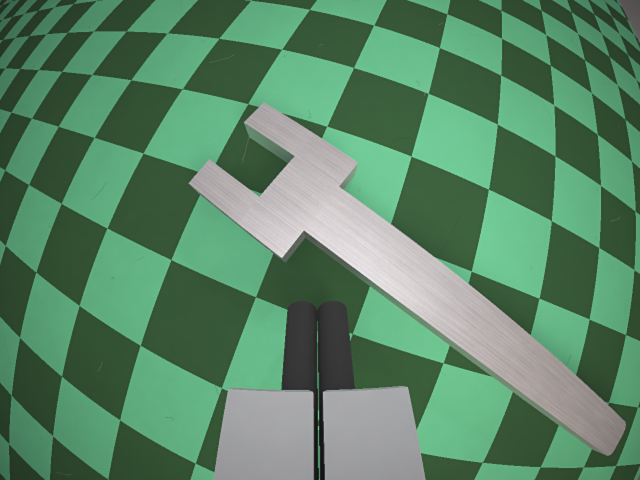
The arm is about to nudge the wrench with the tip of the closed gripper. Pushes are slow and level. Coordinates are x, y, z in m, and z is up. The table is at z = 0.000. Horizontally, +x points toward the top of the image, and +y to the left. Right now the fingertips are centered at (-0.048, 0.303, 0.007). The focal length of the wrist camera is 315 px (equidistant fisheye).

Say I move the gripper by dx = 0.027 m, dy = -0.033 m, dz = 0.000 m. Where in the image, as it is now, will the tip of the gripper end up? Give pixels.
(411, 233)

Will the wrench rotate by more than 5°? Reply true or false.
true

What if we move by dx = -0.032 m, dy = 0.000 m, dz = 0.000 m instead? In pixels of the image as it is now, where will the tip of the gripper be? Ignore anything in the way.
(317, 405)
